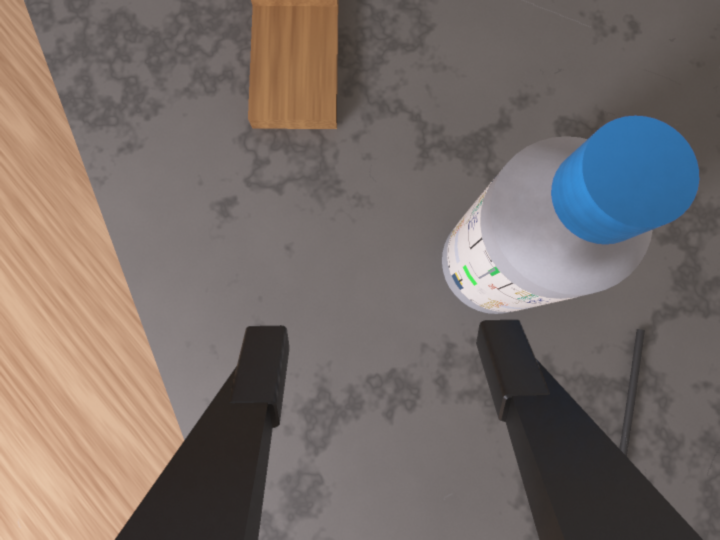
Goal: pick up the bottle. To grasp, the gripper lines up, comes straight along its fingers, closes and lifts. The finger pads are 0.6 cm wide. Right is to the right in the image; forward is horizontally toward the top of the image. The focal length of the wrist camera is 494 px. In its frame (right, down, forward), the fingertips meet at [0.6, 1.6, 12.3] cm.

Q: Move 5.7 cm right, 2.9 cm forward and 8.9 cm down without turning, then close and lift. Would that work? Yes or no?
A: No

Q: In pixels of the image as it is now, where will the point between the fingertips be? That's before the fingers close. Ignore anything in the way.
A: [501, 271]

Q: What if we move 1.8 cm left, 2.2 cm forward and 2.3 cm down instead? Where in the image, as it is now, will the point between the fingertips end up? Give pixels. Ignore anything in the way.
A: [320, 262]

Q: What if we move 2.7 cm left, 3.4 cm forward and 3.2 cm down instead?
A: [294, 230]

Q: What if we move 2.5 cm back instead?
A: [383, 438]

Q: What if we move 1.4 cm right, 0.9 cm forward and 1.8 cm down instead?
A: [428, 306]

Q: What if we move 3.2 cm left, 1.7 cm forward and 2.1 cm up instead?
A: [234, 249]

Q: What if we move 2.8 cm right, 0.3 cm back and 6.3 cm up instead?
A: [637, 351]

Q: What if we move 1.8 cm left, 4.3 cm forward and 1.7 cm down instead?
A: [317, 190]

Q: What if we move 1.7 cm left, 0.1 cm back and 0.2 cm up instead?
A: [315, 339]
